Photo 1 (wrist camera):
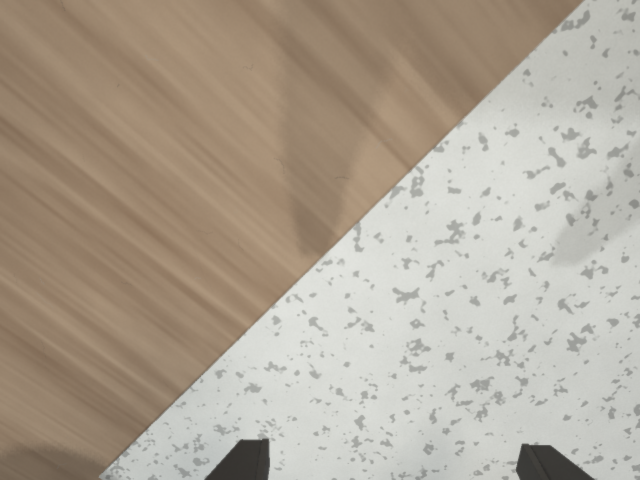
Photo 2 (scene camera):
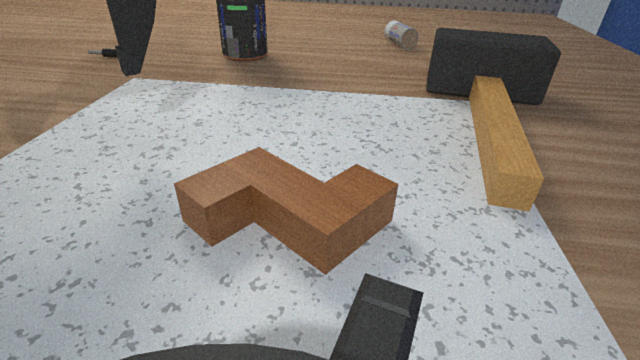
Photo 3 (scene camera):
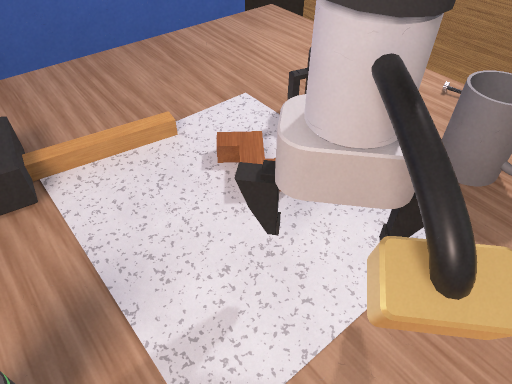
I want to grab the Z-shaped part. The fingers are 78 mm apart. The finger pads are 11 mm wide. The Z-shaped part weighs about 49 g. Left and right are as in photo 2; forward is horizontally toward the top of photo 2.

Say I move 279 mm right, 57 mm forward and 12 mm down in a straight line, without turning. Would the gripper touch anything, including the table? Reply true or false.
false
